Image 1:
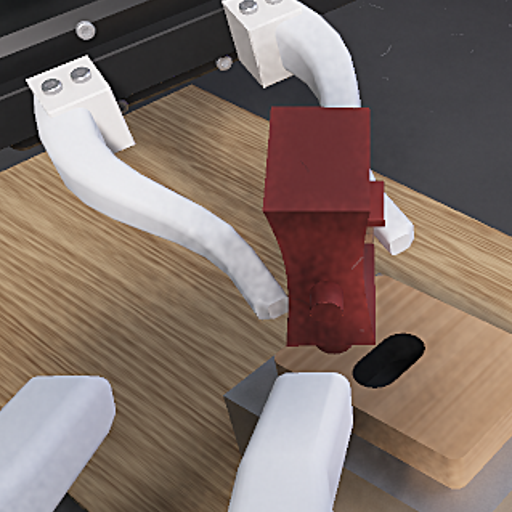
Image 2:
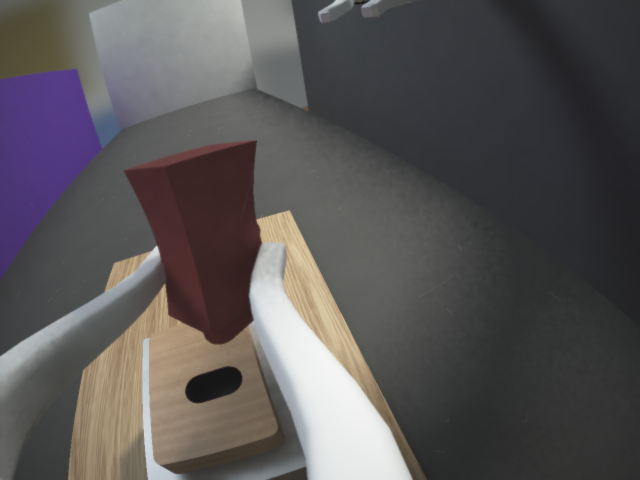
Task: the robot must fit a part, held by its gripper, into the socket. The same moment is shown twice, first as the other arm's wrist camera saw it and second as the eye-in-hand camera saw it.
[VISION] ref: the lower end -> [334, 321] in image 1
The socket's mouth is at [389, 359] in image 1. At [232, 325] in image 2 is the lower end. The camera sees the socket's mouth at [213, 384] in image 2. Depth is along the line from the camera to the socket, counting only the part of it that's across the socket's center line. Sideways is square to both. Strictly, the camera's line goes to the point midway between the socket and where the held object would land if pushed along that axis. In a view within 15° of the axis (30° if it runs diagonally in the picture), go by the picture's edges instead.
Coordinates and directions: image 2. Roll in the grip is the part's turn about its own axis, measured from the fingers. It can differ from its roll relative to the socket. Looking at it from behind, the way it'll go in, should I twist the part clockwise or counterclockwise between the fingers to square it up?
counterclockwise
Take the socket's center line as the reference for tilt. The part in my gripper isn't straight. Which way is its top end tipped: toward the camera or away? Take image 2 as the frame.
Away from the camera.
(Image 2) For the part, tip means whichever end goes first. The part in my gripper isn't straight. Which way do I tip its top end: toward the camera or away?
Toward the camera.
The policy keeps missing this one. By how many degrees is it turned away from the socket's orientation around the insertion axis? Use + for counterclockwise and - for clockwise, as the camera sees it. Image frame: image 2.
40.4°
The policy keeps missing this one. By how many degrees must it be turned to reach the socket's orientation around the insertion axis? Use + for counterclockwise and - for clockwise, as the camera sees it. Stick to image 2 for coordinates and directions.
-40.4°
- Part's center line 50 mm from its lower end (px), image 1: [321, 180]
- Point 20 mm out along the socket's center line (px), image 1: [383, 308]
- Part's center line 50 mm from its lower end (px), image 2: [195, 177]
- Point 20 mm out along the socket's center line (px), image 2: [192, 356]
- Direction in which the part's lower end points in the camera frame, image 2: [0.10, 0.91, 0.40]
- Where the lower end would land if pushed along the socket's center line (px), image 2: [255, 370]
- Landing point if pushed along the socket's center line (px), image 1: [347, 397]
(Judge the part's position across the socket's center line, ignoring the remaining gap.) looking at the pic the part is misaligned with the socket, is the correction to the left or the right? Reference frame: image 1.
to the right
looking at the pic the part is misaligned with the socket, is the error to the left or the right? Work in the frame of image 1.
to the left
